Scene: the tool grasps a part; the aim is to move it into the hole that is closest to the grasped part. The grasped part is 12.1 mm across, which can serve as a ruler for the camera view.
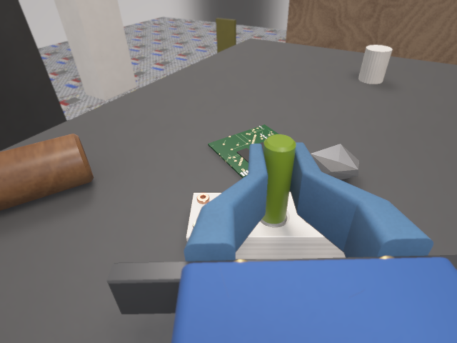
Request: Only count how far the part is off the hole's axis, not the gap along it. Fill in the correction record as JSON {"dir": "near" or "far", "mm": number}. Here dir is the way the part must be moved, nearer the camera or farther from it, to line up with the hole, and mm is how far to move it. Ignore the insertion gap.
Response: {"dir": "far", "mm": 2.2}
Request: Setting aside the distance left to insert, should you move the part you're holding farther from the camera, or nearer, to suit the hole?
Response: Farther
